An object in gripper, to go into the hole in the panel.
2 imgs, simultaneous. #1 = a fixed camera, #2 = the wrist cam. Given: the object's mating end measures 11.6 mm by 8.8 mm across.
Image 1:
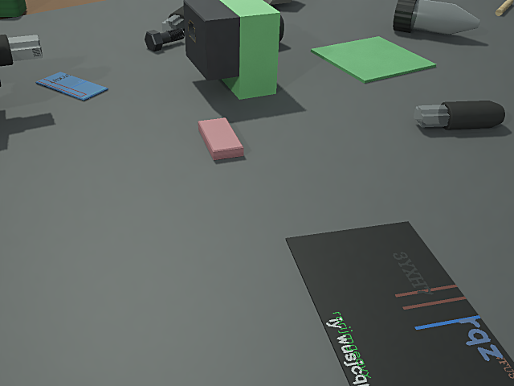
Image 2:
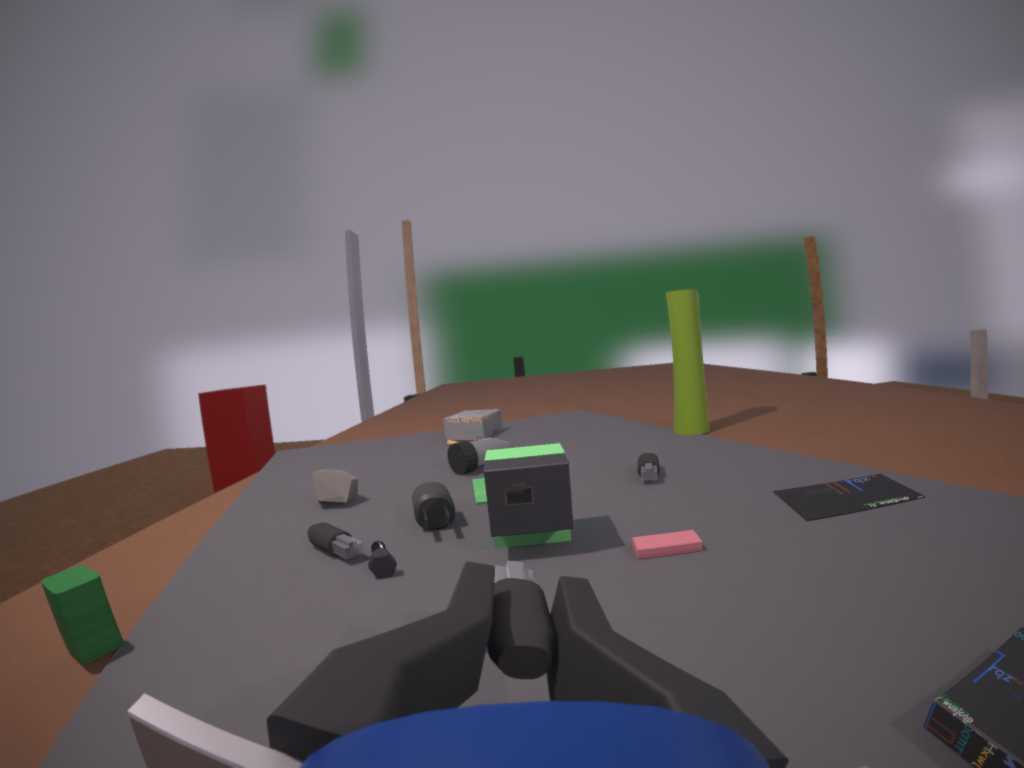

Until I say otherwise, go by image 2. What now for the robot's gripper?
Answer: Swing the object's rear end 3 degrees to the left, pivoting on its leading end. Turn it 16 degrees anticlockwise, as seen from its rear end. Move the object 4 mm to the right. Then push it straight in.

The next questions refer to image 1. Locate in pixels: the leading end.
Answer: (39, 46)

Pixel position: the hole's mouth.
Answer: (191, 32)

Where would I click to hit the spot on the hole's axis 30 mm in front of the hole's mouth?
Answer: (140, 38)

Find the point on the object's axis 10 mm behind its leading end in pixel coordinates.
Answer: (20, 48)

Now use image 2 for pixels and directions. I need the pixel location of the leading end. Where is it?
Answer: (512, 576)

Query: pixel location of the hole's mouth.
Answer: (519, 496)

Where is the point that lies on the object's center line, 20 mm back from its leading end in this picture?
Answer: (516, 607)

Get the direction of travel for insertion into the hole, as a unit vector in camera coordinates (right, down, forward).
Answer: [-0.01, -0.07, 1.00]

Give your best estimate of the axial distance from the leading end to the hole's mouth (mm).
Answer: 83

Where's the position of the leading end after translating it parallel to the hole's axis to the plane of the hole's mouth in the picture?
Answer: (510, 497)

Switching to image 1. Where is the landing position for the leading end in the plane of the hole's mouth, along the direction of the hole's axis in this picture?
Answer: (189, 29)

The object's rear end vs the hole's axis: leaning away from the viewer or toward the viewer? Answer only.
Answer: Toward

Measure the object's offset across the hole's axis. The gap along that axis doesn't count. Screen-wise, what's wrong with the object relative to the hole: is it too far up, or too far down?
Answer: It's too far up on the screen.
